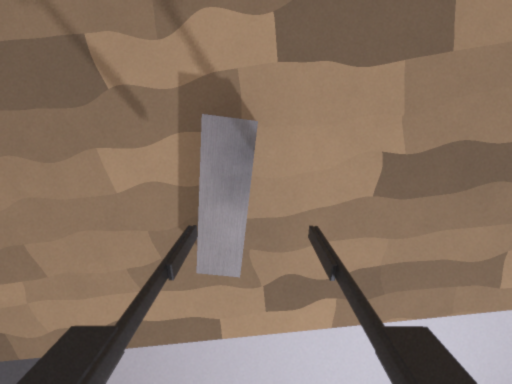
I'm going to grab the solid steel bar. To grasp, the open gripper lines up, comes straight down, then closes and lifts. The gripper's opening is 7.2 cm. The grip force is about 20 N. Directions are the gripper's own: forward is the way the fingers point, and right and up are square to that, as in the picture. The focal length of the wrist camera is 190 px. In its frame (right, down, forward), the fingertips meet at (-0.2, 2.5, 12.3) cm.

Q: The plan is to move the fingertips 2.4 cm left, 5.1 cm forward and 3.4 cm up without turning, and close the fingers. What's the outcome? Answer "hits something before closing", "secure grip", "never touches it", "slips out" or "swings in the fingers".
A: swings in the fingers
